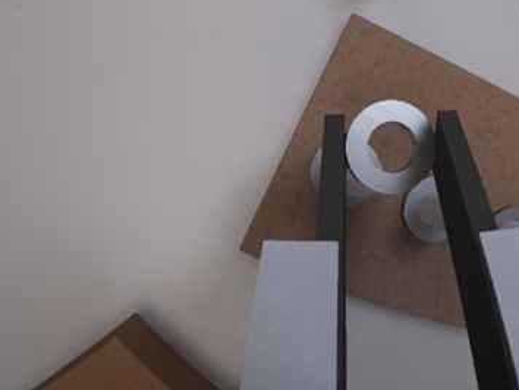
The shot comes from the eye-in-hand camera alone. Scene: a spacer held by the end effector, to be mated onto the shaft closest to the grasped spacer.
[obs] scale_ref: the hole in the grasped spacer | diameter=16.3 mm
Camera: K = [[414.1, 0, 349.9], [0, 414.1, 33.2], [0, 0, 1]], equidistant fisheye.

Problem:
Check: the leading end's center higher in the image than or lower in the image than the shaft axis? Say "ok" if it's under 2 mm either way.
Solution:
higher
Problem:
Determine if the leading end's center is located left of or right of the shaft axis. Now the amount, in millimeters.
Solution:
6 mm right
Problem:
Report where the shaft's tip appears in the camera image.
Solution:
(363, 175)
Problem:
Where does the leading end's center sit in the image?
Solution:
(388, 147)
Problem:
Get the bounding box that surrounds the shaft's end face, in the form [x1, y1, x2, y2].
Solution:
[346, 158, 379, 192]
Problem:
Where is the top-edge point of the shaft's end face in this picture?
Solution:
(363, 158)
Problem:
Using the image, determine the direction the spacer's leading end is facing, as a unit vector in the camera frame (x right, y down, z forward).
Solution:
[-0.20, 0.30, 0.93]
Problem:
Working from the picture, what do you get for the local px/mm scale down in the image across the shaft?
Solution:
2.9
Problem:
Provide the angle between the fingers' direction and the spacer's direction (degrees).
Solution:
44
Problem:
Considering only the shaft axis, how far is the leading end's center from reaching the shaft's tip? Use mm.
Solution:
Hard to tell from nearly end-on: probably 0 to 15 mm. A look from the side would help.
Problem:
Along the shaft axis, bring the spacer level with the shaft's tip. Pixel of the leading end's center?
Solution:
(379, 148)
